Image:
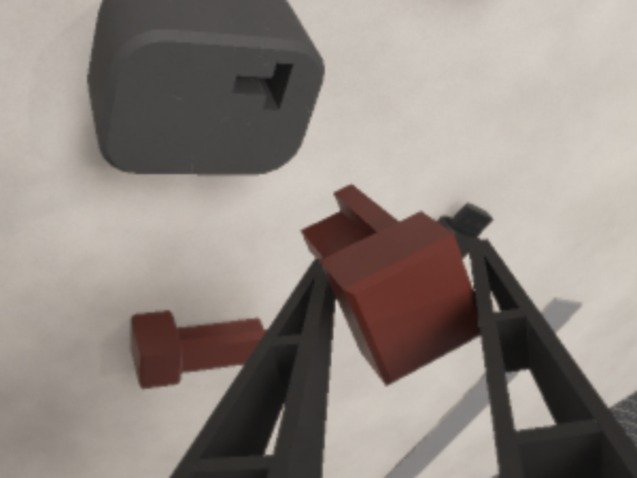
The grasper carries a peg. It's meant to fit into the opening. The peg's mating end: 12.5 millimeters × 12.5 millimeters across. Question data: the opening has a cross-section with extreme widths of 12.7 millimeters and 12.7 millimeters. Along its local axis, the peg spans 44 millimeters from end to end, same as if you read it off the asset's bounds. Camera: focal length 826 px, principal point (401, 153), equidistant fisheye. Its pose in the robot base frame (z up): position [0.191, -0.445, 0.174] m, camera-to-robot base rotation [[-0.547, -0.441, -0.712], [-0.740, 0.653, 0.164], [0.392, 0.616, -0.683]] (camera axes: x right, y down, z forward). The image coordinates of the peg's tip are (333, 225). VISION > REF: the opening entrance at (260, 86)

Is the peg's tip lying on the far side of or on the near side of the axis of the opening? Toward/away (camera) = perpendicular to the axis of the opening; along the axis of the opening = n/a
far side
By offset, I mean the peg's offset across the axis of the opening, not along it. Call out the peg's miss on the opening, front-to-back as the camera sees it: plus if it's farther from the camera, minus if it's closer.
+3.2 mm
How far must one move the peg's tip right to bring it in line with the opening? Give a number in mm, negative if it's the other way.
-0.9
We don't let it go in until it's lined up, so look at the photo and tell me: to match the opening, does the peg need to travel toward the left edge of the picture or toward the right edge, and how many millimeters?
Toward the left edge, 0.9 mm
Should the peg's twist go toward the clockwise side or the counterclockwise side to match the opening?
clockwise
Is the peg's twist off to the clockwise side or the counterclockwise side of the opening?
counterclockwise
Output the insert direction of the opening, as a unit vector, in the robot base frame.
[0.00, 0.00, -1.00]
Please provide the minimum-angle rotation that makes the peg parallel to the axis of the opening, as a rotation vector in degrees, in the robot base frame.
[-17, -22, 0]
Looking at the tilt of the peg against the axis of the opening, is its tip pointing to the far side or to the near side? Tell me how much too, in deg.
26° to the far side
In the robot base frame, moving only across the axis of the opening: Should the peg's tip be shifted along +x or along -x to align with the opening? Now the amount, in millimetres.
3.3 mm +x
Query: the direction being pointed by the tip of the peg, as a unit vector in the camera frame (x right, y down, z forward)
[-0.36, -0.21, 0.91]
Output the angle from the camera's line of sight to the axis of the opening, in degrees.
38
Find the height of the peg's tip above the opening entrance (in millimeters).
43.9
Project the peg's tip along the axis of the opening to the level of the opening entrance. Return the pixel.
(268, 94)
